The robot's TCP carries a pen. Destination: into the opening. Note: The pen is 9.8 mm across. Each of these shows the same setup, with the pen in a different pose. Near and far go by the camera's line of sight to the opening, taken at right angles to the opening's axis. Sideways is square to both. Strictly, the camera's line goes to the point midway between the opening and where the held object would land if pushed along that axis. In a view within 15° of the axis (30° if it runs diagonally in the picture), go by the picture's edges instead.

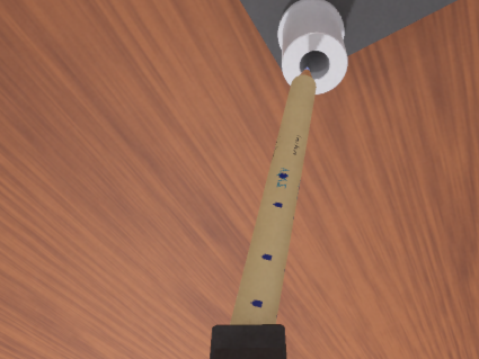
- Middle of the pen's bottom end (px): x=307, y=68
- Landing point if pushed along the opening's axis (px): x=307, y=65
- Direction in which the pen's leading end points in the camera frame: [0.16, -0.71, 0.69]

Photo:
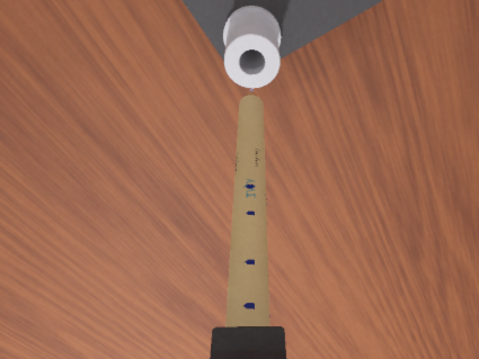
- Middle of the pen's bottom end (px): x=251, y=89
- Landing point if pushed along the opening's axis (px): x=251, y=61
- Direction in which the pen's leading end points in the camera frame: [-0.03, -0.66, 0.75]

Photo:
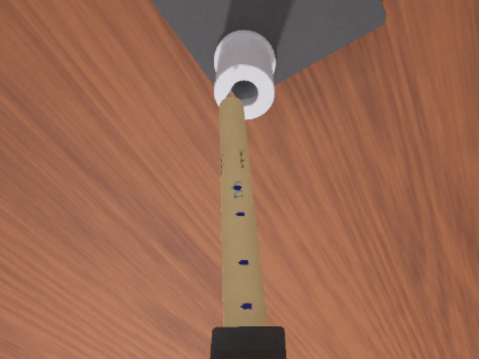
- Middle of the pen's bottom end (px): x=230, y=91
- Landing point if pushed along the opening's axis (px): x=231, y=84
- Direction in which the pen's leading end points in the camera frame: [-0.11, -0.65, 0.75]

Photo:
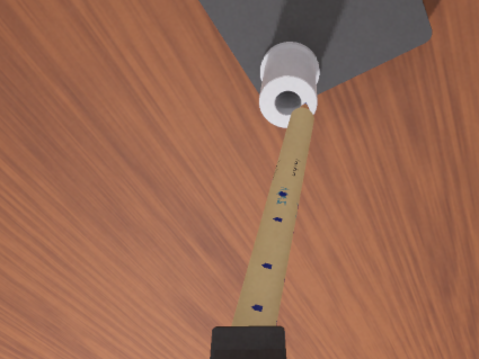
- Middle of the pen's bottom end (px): x=305, y=103
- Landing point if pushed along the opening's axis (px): x=305, y=90
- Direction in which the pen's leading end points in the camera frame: [0.16, -0.62, 0.77]

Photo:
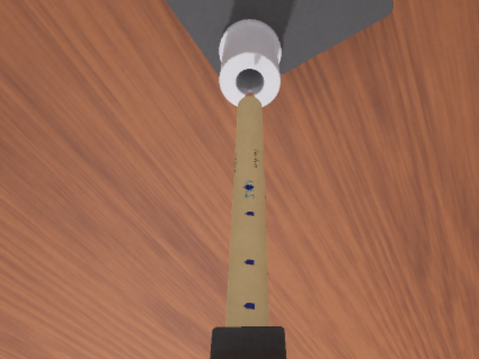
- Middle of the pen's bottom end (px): x=249, y=90
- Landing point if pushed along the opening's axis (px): x=250, y=82
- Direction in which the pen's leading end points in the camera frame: [-0.04, -0.65, 0.75]

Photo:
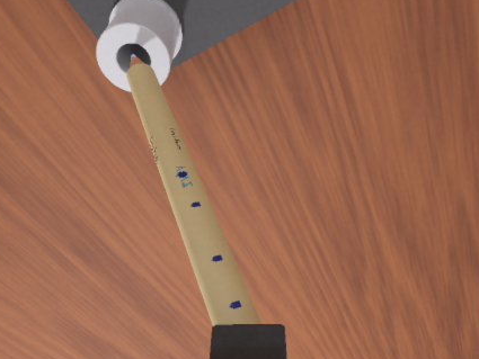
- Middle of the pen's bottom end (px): x=132, y=55
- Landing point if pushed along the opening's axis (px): x=133, y=53
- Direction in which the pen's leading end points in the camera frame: [-0.40, -0.71, 0.58]

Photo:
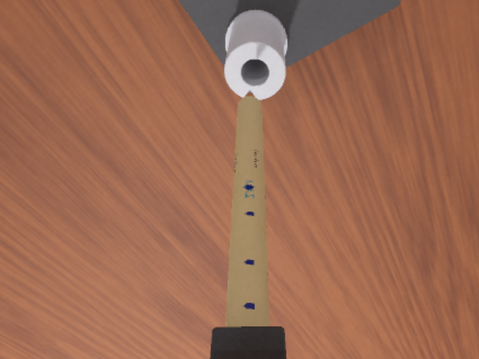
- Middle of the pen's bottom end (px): x=249, y=90
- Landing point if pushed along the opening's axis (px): x=250, y=80
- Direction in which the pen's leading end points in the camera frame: [-0.04, -0.65, 0.75]

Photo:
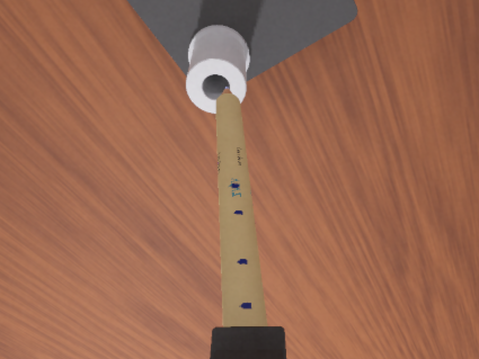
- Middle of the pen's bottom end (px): x=226, y=87
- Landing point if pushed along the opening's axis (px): x=227, y=76
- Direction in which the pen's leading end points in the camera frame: [-0.12, -0.66, 0.74]
